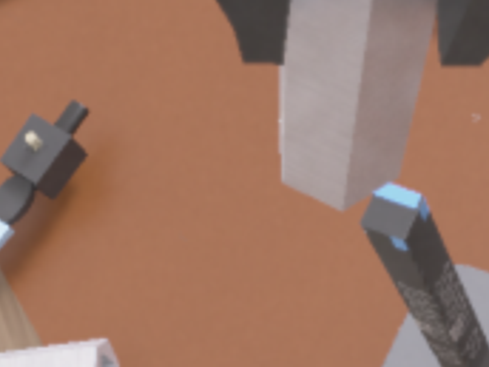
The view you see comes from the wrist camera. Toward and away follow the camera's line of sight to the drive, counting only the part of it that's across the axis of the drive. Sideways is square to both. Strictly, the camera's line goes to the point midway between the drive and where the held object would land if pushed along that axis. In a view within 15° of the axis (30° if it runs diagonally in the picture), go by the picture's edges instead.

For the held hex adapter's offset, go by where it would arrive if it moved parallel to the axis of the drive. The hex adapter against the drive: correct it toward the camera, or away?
away

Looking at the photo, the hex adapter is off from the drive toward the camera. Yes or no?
Yes

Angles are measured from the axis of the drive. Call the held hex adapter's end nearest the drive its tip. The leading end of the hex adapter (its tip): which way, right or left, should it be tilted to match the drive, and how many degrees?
Right, 14°

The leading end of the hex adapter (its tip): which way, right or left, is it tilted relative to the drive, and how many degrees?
Left, 14°

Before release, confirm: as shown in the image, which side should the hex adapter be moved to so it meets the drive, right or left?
Right

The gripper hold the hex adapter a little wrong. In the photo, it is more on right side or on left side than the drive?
Left side

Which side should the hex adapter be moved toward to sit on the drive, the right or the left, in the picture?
right

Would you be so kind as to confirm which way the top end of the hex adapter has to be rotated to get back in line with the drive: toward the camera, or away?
Away
